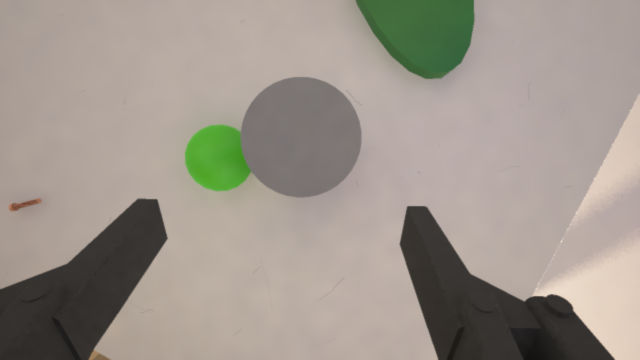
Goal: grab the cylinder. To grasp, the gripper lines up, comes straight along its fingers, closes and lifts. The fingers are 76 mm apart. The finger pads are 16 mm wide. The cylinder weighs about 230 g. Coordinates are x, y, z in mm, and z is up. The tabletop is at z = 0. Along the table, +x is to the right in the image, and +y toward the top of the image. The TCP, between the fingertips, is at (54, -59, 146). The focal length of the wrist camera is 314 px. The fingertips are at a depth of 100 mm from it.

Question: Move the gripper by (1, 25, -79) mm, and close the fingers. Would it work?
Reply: Yes

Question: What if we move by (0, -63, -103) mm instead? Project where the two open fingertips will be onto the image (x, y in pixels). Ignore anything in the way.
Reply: (241, 300) and (359, 303)

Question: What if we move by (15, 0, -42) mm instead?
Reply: (241, 209) and (410, 214)

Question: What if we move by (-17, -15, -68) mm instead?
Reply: (192, 234) and (335, 237)

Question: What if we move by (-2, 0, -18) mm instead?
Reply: (182, 214) and (385, 219)

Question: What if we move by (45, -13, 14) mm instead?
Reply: (303, 272) and (580, 278)

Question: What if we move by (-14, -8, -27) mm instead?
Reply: (161, 231) and (350, 236)

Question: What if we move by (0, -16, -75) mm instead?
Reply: (228, 233) and (365, 236)

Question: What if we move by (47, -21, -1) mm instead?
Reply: (311, 285) and (546, 290)
